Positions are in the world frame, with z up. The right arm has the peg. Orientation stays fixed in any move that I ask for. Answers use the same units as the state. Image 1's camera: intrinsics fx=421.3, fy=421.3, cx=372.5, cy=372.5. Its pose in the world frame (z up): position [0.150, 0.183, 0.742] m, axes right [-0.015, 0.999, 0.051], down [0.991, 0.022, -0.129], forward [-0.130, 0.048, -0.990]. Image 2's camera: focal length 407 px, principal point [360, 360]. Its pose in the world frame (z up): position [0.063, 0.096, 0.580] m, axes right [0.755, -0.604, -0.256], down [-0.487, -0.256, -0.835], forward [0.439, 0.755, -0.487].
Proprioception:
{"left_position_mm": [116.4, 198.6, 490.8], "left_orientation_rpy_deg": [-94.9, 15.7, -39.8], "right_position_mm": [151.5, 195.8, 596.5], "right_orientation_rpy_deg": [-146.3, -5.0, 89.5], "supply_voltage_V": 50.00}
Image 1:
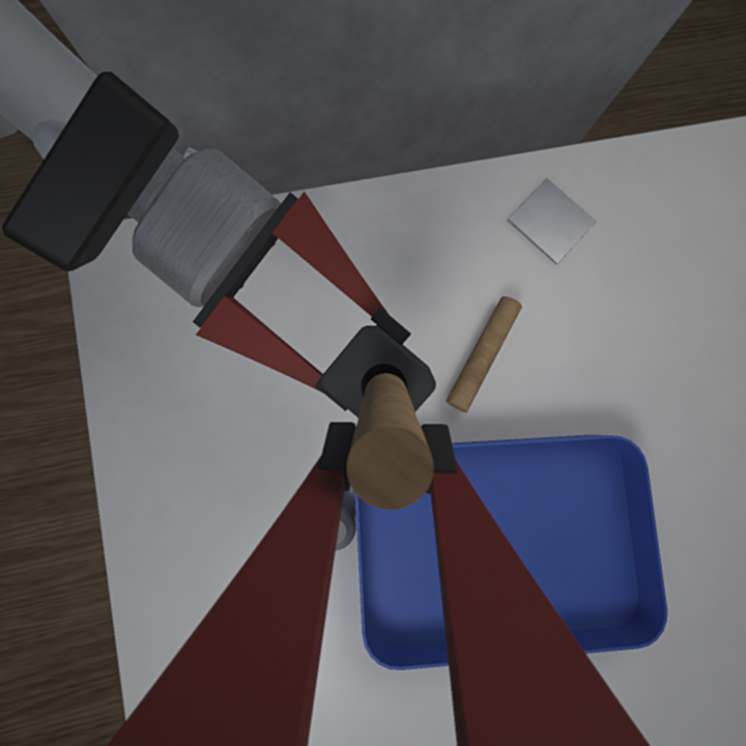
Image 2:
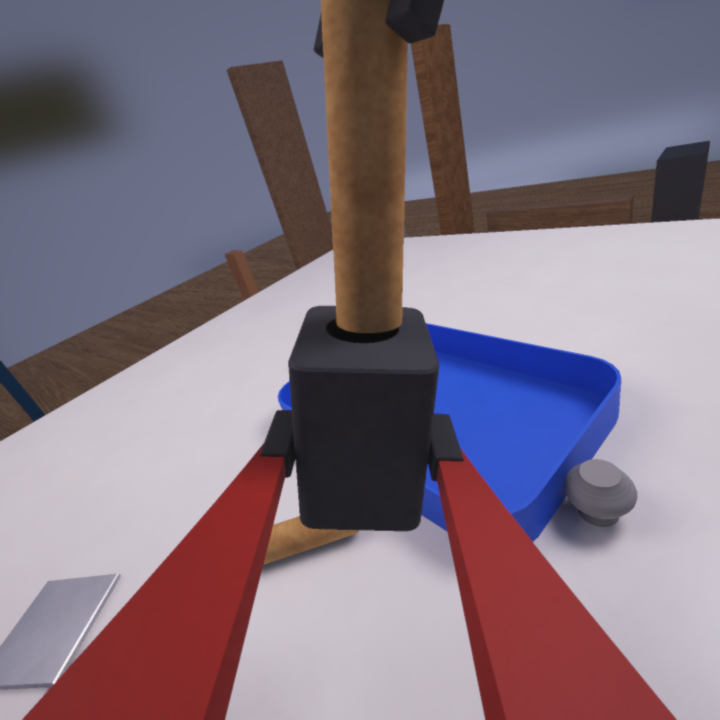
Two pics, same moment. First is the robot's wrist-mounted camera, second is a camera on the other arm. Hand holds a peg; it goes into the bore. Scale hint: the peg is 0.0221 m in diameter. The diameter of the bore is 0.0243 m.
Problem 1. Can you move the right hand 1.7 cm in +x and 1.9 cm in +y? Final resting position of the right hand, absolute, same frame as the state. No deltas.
[168.5, 214.8, 596.5]
